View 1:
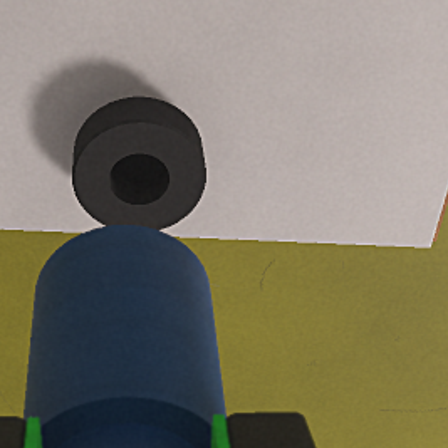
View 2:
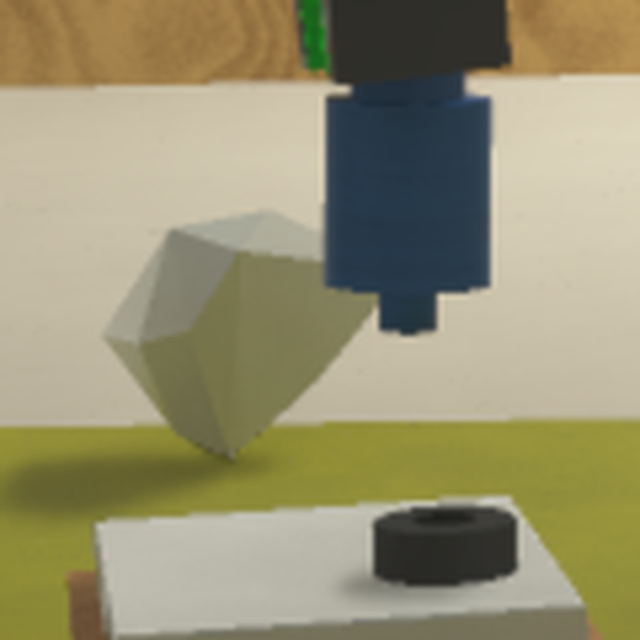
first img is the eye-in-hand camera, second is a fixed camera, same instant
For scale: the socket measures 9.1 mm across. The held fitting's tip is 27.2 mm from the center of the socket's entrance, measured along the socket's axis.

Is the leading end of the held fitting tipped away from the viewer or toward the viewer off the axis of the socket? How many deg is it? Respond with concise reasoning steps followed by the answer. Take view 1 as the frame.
If it were straight, the held fitting would be seen about 37° from end-on
It's seen about 40° from end-on
Its tail end leans 40 - 37 = 3° away from the viewer, so its leading end points toward the viewer
=> 3° toward

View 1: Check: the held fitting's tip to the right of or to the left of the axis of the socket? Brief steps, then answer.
Leading end at [122, 265], socket at [139, 179]
Gap along the axis ≈ 27.2 mm
Pushed straight in, it lands at [120, 153]
Its miss has a component of 17.9 px to the left
Scale that way ≈ 6.74 px/mm
Offset = 17.9 / 6.74 = 2.7 mm
=> left

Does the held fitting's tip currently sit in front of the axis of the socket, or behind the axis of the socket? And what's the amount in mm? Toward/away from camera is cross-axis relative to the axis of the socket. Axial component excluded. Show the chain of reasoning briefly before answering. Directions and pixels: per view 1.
View 1: leading end at [122, 265], socket at [139, 179]
View 2: leading end at [407, 330], socket at [444, 518]
Let g be the gap along the axis, d the offset away from view 1's camera, and s the offset to the right in view 1
s ≈ -2.7 mm
In view 1 it looks 10.5 mm out along the axis: 0.53 g + 0.85 d + 0.01 s = 10.5
In view 2 it looks 25.9 mm out along the axis: 0.98 g + 0.04 d + 0.2 s = 25.9
Solving: g = 27.2 mm, d = -4.6 mm
=> 4.6 mm in front
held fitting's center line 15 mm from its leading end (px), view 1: [123, 352]
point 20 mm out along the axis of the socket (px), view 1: [142, 260]
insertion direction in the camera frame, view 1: [-0.01, -0.57, 0.82]
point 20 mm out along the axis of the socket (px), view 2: [438, 377]
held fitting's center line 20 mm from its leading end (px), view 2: [407, 184]
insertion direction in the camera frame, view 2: [0.03, 0.98, 0.21]
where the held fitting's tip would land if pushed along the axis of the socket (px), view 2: [415, 525]
